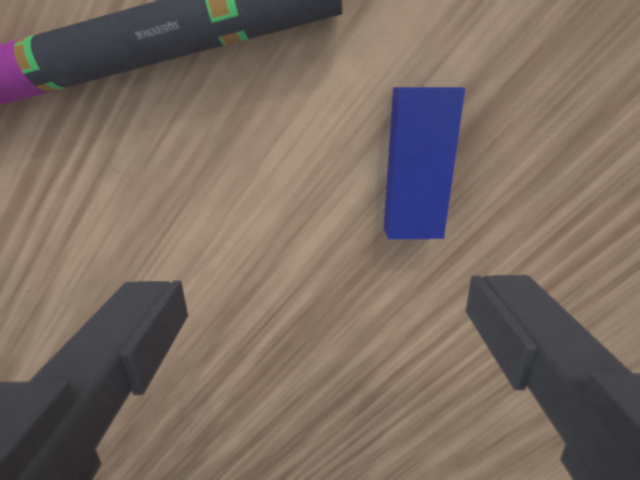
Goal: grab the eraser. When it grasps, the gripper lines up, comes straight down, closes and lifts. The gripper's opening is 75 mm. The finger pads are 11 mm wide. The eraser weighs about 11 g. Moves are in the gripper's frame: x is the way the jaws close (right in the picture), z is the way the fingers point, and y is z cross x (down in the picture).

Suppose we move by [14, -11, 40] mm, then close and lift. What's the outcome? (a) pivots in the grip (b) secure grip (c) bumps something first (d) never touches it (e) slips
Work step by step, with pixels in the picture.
Open fingertips: [257, 209] and [469, 205]
Their height above the table: 16 mm
Way in: clear.
Between the pads: nothing. They close 5 mm short of it.
Answer: d

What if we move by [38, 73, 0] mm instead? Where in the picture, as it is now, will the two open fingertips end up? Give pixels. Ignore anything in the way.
[329, 475] and [547, 472]

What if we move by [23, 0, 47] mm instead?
[286, 230] and [482, 226]
